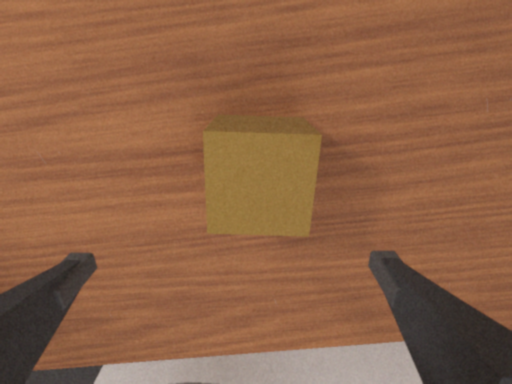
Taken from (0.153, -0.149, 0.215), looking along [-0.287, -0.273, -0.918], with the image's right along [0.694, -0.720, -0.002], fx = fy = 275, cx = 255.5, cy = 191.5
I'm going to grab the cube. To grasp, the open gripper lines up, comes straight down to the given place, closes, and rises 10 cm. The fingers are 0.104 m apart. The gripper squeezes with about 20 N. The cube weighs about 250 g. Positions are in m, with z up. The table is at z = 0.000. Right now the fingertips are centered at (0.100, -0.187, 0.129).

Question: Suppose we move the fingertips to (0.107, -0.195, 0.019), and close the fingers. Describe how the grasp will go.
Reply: It's held firmly, and lifts cleanly.
